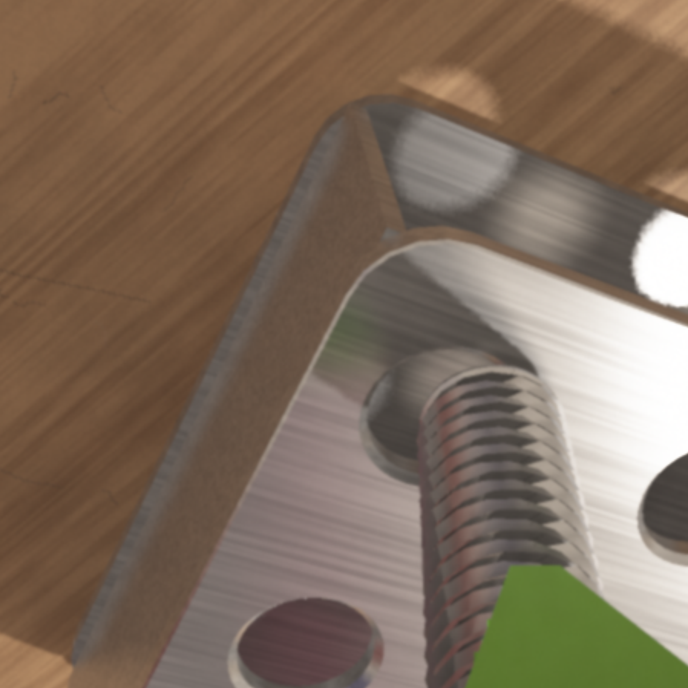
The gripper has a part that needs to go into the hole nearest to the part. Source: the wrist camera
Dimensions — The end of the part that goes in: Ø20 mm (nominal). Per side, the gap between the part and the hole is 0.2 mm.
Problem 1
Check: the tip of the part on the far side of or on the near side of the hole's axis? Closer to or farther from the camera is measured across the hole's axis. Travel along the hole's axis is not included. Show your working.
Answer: Tip at [490, 422], hole at [443, 419]
Gap along the axis ≈ 1.4 mm
Pushed straight in, it lands at [488, 416]
Its miss has a component of 11.4 px to the far side
Scale that way ≈ 6.01 px/mm
Offset = 11.4 / 6.01 = 1.9 mm
Answer: far side
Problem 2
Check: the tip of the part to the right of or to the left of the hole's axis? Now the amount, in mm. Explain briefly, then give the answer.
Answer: Tip at [490, 422], hole at [443, 419]
Gap along the axis ≈ 1.4 mm
Pushed straight in, it lands at [488, 416]
Its miss has a component of 44.2 px right
Scale that way ≈ 7.43 px/mm
Offset = 44.2 / 7.43 = 5.9 mm
Answer: 5.9 mm right
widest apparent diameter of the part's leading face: 135 px
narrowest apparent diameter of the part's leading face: 109 px
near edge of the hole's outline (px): [423, 359]
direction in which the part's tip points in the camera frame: [0.00, -0.41, 0.91]
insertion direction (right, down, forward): [-0.14, -0.40, 0.91]
